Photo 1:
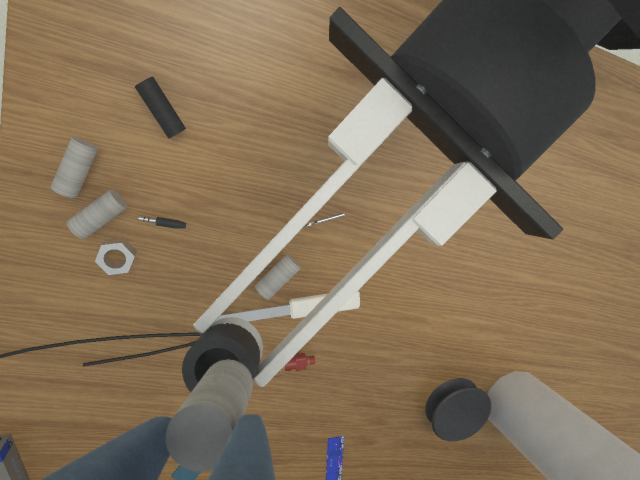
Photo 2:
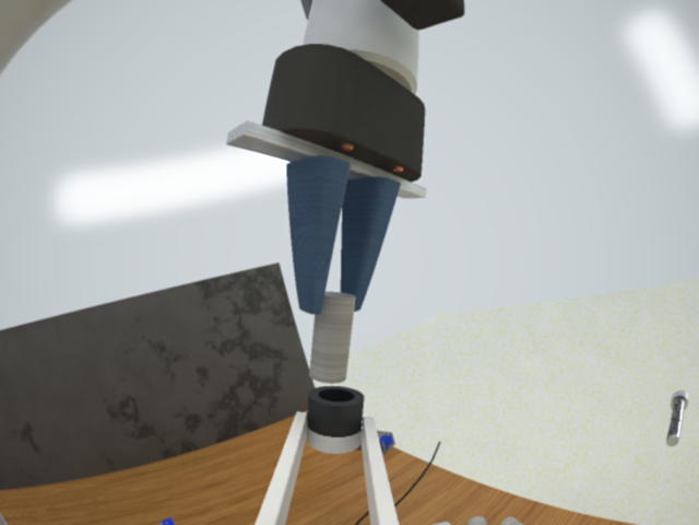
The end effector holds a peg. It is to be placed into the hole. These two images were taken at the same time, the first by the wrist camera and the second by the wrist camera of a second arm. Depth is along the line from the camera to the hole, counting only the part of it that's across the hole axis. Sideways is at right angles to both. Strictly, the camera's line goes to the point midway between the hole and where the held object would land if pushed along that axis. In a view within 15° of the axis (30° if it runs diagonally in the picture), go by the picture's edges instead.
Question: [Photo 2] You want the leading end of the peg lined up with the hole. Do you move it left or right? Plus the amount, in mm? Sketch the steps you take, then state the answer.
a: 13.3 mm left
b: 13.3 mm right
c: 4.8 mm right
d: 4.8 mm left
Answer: Tip at [327, 376], hole at [336, 395]
Gap along the axis ≈ 11.3 mm
Pushed straight in, it lands at [326, 397]
Its miss has a component of 9.7 px left
Scale that way ≈ 2.0 px/mm
Offset = 9.7 / 2.0 = 4.8 mm
Final answer: c

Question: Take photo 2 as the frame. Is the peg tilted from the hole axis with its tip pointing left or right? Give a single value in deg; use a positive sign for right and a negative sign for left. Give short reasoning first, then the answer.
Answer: Tip at [327, 376]
30 mm back along its center line: [333, 316]
If it were straight, that would be at [331, 315]
The difference has a component of 2.4 px right
At about 2.13 px/mm, that's 2.4 / 2.13 = 1.1 mm
Its back end leans asin(1.1 / 30) = 2° that way, so its tip points left
Final answer: -2

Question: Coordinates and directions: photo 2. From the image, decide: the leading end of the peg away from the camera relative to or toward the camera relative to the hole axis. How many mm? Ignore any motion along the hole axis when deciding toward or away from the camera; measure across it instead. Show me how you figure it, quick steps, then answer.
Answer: Photo 2: tip at [327, 376], hole at [336, 395]
Photo 1: tip at [228, 384], hole at [218, 371]
Let g be the gap along the axis, d the offset away from photo 2's camera, and s the offset to the right in photo 2
s ≈ -4.8 mm
In photo 2 it looks 9.1 mm out along the axis: 0.93 g + 0.36 d + 0.01 s = 9.1
In photo 1 it looks 2.3 mm out along the axis: 0.43 g + 0.88 d - 0.19 s = 2.3
Solving: g = 11.4 mm, d = -4.0 mm
Final answer: toward, 4.0 mm

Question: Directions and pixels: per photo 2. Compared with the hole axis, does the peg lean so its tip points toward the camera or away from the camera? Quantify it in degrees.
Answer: away, 4°
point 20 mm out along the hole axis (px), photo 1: [204, 394]
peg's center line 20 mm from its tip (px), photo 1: [216, 406]
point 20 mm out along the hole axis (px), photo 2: [338, 357]
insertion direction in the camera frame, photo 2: [-0.07, 1.00, -0.04]
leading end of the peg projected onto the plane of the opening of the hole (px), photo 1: [234, 371]
